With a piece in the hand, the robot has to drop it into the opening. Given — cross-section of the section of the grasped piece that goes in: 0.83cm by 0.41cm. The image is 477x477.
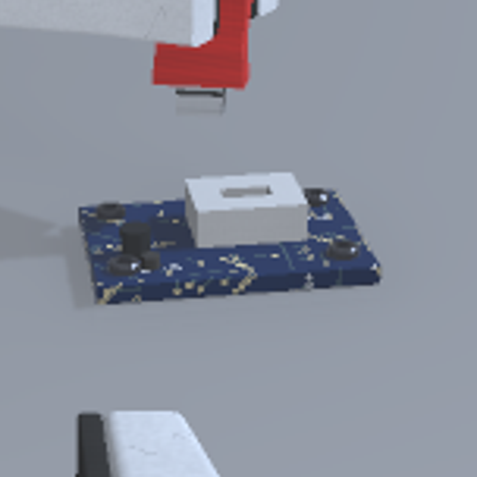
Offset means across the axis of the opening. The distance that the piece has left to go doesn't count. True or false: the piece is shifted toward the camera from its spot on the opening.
False
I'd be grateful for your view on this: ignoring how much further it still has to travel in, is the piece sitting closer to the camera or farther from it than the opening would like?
farther
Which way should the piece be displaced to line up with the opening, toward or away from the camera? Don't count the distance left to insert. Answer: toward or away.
toward
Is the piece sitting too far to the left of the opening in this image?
Yes
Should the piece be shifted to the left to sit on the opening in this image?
No
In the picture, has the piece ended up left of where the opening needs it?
Yes
